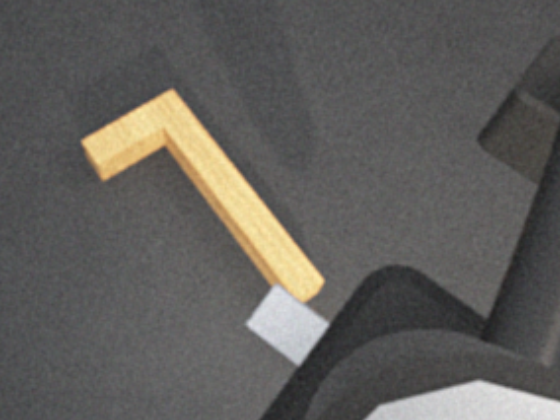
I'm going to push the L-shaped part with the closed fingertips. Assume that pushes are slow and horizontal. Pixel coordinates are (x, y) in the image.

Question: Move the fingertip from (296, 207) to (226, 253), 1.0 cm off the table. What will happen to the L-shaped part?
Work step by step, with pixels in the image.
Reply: In the image, it goes mostly left.
The center of mass is at (204, 182).
The push's line passes below the center of mass.
Pushing left, below the center of mass, turns it clockwise.
Answer: It slides, and turns clockwise by about 30° (seen from above).
